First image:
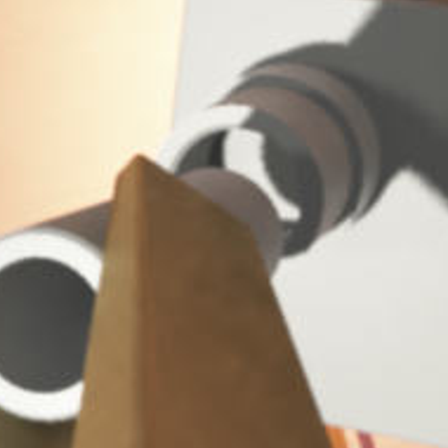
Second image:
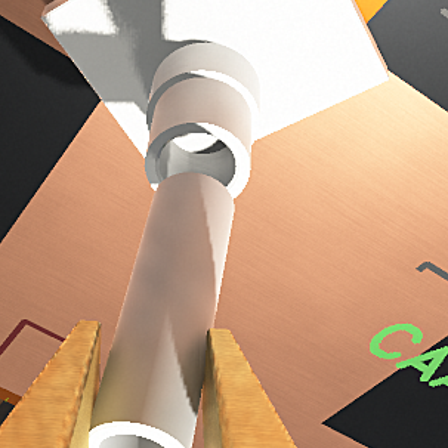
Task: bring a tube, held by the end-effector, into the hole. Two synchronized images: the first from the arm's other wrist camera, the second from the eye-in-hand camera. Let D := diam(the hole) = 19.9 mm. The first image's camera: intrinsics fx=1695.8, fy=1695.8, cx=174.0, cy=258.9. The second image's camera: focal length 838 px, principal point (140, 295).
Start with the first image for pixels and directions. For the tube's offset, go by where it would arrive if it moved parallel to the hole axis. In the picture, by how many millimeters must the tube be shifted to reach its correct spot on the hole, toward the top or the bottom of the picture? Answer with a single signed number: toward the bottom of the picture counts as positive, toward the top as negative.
-2.2 mm

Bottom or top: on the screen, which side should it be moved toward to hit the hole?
top

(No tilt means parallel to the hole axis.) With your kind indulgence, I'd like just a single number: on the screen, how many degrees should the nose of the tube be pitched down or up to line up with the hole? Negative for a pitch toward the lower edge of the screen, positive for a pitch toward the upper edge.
+5°

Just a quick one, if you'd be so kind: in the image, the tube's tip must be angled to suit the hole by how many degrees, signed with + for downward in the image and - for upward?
-5°

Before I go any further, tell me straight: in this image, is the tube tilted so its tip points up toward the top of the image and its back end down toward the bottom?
No

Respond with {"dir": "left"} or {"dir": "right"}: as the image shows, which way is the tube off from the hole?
{"dir": "right"}

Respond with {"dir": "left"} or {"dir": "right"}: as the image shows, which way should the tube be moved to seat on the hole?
{"dir": "left"}
